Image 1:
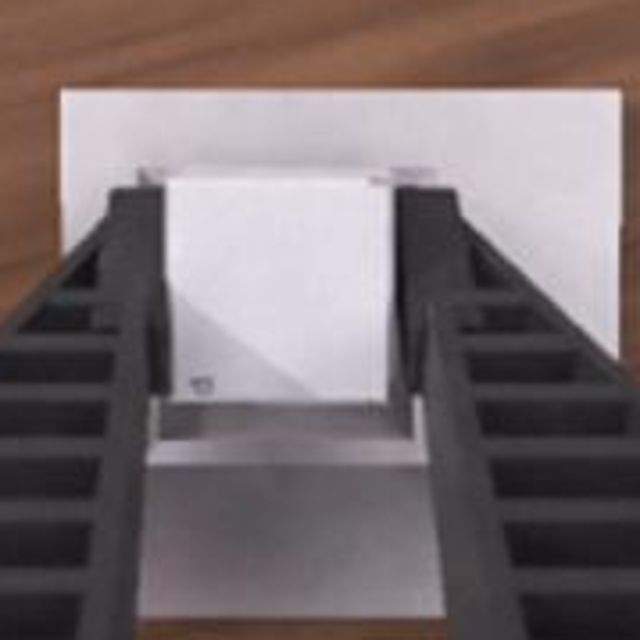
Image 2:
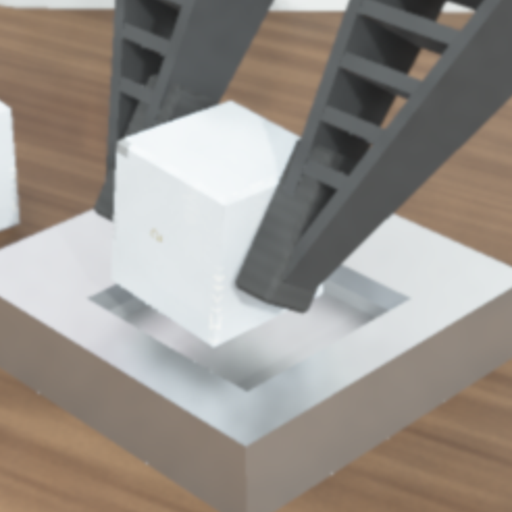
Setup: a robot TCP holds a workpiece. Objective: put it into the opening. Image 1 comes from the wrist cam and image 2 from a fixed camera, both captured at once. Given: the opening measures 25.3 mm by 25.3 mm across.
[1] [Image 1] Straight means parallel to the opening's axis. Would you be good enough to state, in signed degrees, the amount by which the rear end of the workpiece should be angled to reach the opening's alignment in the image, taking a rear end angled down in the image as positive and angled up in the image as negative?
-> -2.5°
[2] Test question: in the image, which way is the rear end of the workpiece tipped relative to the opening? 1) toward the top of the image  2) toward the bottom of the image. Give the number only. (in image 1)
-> 2
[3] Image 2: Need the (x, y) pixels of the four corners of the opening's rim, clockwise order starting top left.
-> (107, 298), (250, 229), (390, 298), (247, 378)
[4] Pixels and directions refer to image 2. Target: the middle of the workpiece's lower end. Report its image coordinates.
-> (216, 290)
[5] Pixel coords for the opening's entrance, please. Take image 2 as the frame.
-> (249, 298)
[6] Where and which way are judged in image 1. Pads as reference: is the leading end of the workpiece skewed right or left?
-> right
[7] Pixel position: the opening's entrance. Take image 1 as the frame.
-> (287, 315)
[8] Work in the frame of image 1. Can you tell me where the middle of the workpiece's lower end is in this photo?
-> (290, 262)
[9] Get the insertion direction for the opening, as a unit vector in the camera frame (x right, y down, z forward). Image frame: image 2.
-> [-0.01, 0.89, 0.47]
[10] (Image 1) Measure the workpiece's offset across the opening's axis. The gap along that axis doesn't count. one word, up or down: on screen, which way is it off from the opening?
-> up
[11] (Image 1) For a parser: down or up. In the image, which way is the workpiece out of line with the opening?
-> up
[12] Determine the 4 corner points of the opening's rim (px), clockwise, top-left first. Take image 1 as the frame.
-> (156, 185), (418, 185), (417, 444), (157, 444)
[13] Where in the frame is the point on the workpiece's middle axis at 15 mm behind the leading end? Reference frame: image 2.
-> (225, 184)
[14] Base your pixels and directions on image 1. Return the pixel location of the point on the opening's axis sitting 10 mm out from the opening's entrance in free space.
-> (290, 328)
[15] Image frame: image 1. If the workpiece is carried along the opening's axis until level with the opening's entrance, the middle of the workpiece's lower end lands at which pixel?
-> (289, 260)
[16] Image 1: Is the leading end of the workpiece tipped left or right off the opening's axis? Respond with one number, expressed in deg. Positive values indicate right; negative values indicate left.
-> 4.4
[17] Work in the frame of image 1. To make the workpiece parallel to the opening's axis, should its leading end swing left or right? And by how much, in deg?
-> 4.4 deg left
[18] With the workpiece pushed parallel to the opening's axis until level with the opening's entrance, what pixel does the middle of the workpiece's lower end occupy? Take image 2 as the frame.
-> (216, 314)
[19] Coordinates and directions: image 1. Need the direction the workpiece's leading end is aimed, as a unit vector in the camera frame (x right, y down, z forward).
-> [0.08, -0.09, 0.99]
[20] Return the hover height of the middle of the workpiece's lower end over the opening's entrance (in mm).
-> 3.4
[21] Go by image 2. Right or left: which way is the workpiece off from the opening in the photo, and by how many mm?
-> Left, 4.1 mm
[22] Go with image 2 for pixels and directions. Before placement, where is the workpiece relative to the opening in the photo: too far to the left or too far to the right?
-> It's too far to the left.
